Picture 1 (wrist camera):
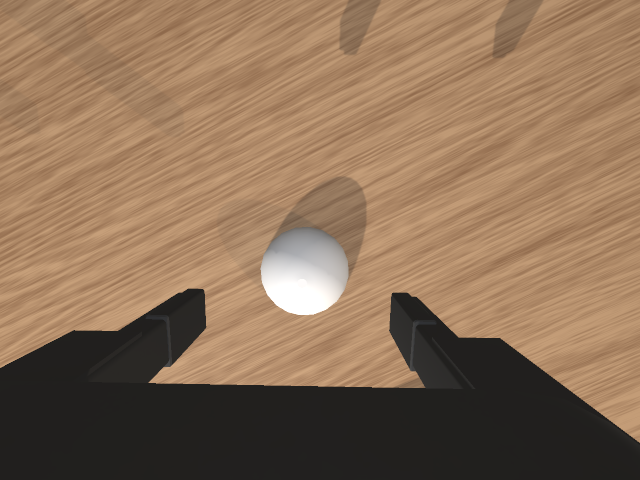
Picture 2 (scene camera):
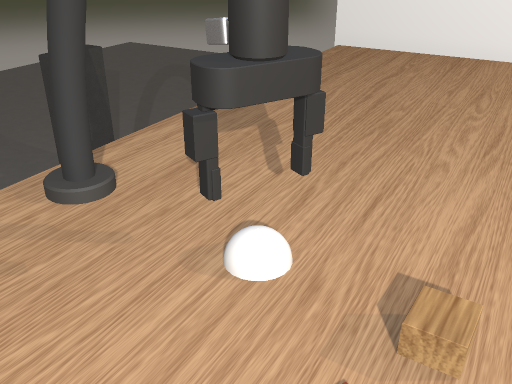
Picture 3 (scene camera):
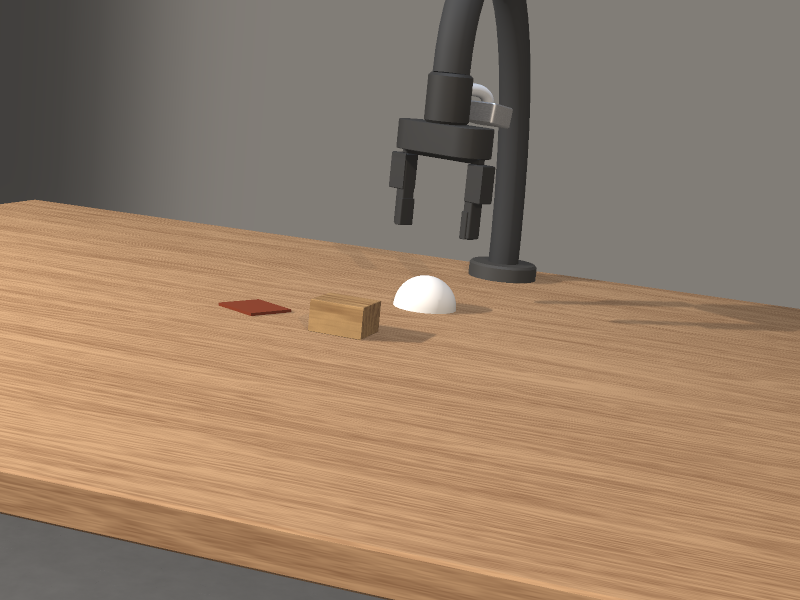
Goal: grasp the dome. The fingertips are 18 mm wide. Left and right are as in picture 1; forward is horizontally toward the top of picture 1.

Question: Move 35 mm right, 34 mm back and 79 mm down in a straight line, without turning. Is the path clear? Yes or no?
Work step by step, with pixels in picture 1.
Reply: Path of the gripper's tip: (297, 310) to (350, 310)
Height above the table: 87 mm to 8 mm
After 69 mm, a finger hits the dome at (278, 296).
Answer: No
